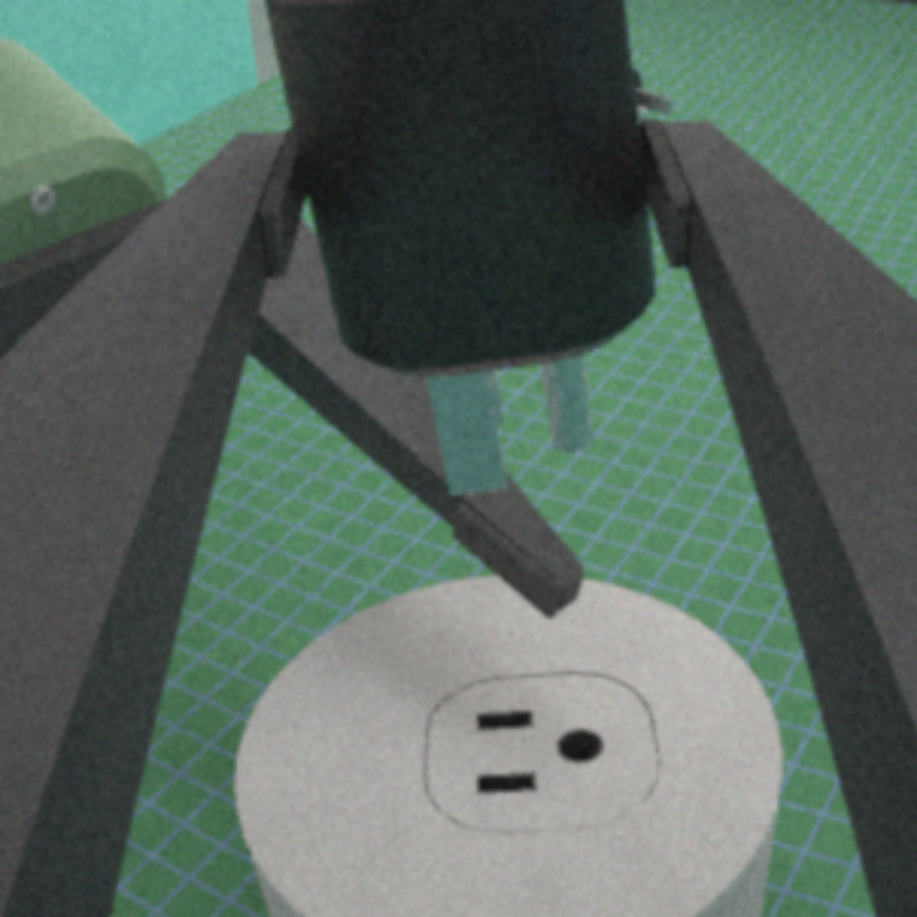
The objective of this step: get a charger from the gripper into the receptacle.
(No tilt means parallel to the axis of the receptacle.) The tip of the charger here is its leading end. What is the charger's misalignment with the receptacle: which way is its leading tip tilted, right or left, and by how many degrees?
Right, 5 degrees
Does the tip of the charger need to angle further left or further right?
Further left
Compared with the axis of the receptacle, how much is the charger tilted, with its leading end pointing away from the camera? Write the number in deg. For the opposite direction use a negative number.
0
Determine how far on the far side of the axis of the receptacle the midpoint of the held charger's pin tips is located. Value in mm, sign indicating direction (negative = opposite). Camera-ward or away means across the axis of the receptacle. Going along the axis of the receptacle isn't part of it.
-7.8
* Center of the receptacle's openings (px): [540, 748]
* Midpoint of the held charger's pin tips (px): [522, 450]
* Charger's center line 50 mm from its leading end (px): [452, 35]
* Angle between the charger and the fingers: 90°
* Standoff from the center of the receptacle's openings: 60.9 mm
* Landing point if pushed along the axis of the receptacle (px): [543, 788]
